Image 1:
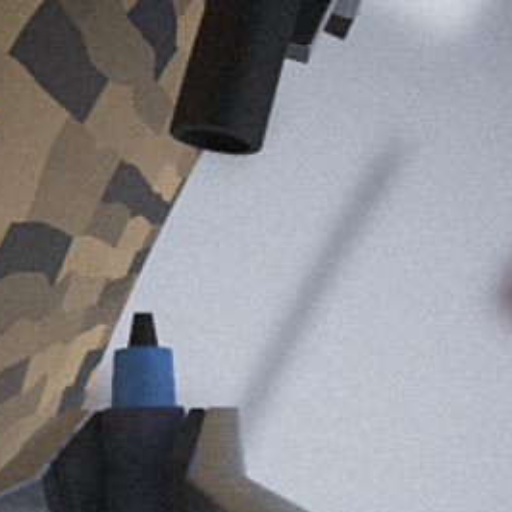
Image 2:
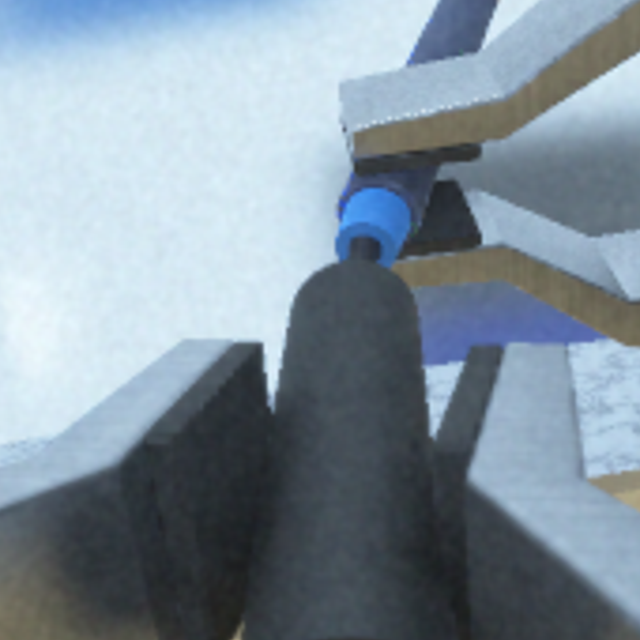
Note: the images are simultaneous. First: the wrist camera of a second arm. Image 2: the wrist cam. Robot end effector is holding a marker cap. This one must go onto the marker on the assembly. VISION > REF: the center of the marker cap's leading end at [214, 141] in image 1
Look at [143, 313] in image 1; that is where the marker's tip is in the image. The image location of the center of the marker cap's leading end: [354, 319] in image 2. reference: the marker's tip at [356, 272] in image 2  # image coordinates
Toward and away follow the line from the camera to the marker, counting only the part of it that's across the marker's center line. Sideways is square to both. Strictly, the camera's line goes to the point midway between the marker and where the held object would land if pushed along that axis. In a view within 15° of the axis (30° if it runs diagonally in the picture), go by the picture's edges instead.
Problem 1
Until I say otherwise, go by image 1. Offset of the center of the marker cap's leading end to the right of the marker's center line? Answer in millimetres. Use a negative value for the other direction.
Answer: 9

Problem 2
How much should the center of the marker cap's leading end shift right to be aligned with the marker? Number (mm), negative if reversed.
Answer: -9

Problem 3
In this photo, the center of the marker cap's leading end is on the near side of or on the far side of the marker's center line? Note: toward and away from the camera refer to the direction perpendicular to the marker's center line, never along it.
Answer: Near side

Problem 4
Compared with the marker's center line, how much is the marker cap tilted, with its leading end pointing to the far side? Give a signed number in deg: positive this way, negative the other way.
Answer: 15

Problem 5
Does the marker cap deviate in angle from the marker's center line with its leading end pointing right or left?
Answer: Left

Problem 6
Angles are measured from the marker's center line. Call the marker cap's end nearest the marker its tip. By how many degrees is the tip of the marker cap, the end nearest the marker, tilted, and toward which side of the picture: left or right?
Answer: 11° to the left
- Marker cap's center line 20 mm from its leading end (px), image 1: [247, 23]
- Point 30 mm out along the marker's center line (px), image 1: [150, 130]
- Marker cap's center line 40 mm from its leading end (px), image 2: [348, 571]
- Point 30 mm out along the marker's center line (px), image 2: [296, 440]
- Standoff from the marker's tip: 23 mm
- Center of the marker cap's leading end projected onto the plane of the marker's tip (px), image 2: [397, 200]
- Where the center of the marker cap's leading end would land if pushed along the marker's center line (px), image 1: [213, 300]
